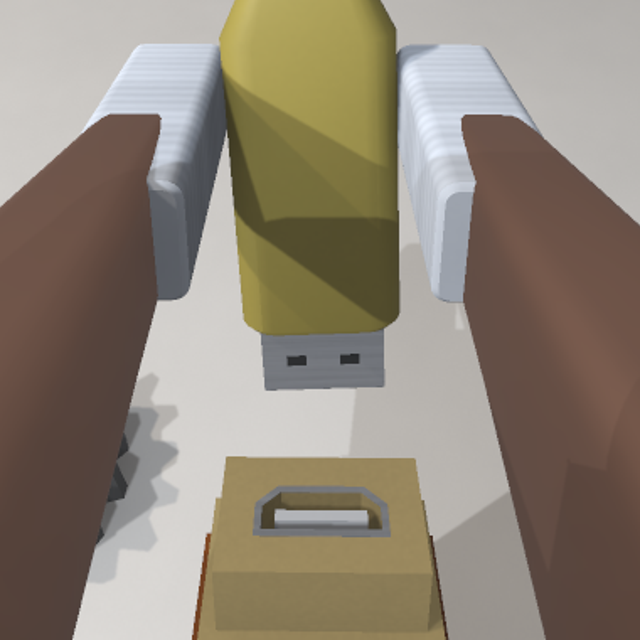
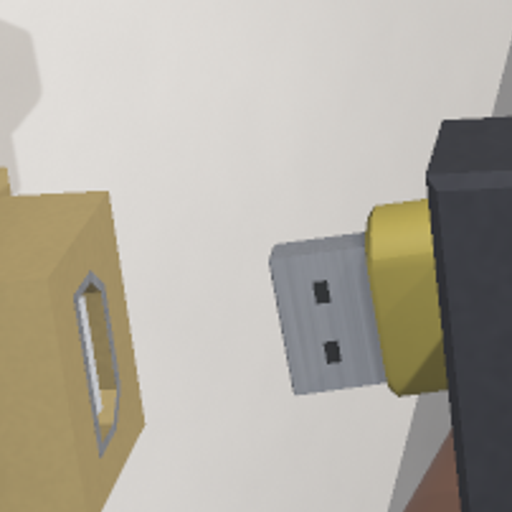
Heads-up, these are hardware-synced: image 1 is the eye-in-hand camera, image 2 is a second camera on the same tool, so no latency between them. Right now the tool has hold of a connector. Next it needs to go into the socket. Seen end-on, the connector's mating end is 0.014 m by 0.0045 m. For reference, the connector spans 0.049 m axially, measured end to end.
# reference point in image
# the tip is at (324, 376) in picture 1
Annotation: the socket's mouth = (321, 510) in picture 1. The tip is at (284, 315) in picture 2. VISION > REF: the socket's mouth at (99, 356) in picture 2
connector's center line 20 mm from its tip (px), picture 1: (317, 229)
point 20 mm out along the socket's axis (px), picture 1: (322, 381)
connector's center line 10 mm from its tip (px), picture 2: (392, 300)
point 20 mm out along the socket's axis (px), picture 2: (322, 344)
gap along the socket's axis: 15.2 mm
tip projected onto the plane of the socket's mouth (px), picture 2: (121, 324)
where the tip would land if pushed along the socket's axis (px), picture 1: (323, 470)
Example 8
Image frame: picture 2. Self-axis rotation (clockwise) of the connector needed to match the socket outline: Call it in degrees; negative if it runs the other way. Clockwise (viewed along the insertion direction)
0
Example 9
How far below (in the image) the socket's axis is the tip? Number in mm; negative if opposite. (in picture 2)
-2.7
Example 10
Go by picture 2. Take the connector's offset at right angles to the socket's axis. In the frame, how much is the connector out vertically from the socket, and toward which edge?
2.7 mm, toward the top edge
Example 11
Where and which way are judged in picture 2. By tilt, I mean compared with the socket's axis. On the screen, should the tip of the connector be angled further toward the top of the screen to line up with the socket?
Yes
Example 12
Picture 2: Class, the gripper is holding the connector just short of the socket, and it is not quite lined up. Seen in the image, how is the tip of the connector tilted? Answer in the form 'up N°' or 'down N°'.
down 4°
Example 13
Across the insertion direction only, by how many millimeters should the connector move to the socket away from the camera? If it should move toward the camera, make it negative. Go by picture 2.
-5.0 mm
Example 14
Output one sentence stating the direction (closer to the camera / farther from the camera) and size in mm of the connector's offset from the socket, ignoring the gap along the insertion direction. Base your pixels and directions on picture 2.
The connector is 5.0 mm farther from the camera.
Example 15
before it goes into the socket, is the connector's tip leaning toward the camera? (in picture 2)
yes
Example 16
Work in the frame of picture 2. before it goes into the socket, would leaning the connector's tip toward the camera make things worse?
yes
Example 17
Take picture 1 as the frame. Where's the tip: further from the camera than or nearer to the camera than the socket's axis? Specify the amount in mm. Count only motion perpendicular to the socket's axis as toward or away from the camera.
further, 5.6 mm
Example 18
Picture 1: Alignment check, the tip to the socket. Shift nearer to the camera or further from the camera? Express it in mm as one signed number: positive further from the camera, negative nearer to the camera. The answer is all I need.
-5.6
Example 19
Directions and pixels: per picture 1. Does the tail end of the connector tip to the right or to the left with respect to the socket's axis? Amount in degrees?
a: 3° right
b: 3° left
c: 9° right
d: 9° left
b
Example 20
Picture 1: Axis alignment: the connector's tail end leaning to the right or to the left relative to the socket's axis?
left
